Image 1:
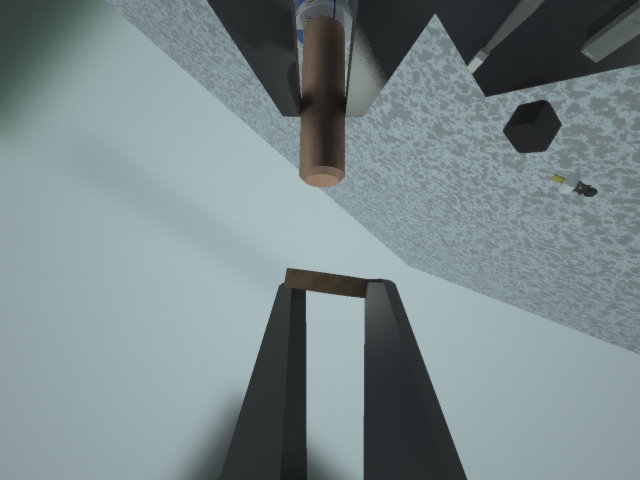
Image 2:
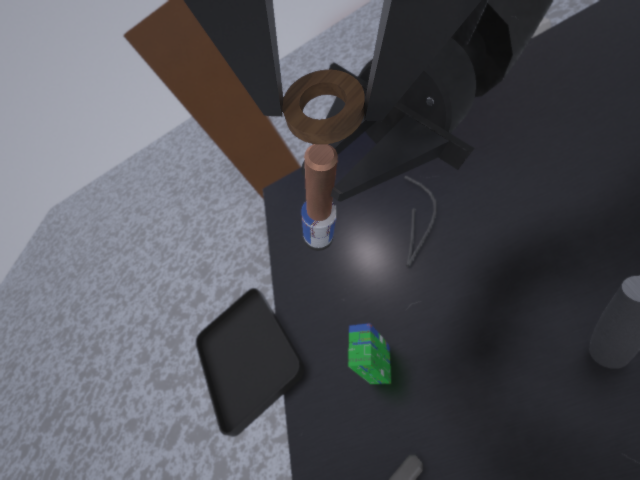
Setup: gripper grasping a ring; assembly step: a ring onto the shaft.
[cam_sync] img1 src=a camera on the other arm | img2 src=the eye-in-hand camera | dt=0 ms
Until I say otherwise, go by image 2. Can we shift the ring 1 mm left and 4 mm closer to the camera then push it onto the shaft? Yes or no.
No. That move goes the wrong way. Tilt the ring's back end 9 degrees right, pivoting on its leading end. Shift the ring 1 mm left and 4 mm farther from the camera. Then slide it straight on.
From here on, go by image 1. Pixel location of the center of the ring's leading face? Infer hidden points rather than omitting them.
[330, 274]
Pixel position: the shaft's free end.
[321, 181]
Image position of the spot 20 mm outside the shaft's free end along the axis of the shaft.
[321, 237]
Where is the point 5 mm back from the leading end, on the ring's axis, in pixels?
[328, 288]
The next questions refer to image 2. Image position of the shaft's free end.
[321, 154]
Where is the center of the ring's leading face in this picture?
[324, 112]
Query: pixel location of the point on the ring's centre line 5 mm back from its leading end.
[323, 102]
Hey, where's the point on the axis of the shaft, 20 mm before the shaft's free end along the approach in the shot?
[322, 125]
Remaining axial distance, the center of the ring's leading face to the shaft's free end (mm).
32 mm
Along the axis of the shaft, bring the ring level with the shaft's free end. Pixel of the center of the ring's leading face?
[322, 162]
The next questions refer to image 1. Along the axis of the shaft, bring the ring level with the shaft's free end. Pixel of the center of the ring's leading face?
[331, 184]
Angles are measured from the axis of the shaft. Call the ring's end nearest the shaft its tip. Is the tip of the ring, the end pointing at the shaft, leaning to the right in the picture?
Yes
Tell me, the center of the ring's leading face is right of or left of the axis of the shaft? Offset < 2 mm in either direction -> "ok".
Right
